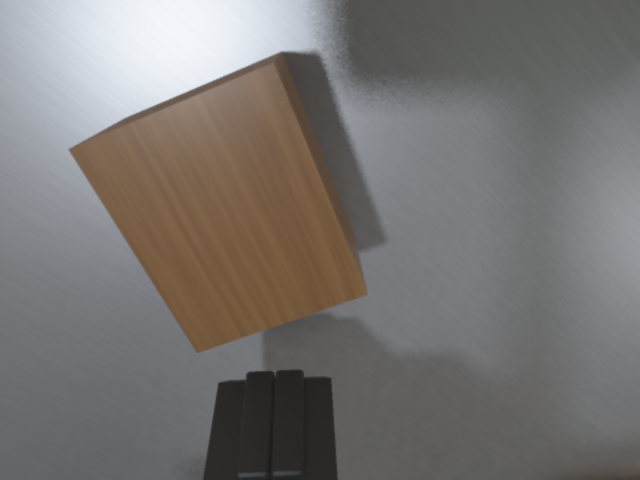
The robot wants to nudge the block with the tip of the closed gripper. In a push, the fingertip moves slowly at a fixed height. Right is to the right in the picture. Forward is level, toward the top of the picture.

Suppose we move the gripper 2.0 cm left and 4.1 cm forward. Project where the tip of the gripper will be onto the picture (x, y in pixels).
(172, 250)

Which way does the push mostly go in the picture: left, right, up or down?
up

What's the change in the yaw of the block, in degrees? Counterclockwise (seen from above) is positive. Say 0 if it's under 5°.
-37
